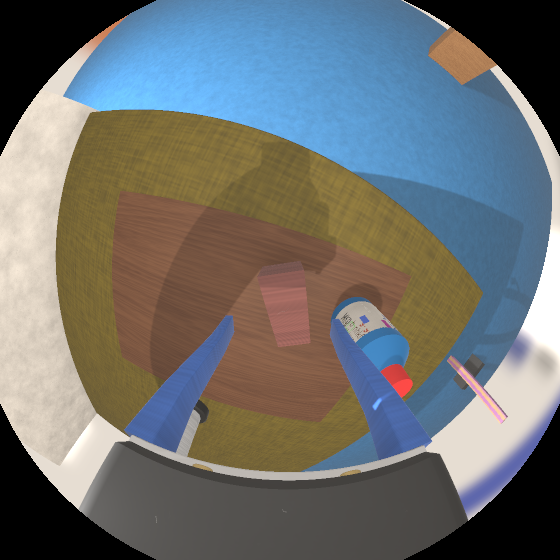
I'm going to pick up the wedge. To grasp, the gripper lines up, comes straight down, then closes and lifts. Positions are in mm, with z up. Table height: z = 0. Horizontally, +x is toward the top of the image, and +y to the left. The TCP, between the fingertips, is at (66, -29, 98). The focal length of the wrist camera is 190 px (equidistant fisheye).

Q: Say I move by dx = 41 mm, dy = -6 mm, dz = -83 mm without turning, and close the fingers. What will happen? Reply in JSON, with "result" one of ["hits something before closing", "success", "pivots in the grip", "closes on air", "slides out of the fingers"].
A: {"result": "closes on air"}

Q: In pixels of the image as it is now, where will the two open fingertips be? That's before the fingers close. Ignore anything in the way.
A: (256, 250) and (321, 252)
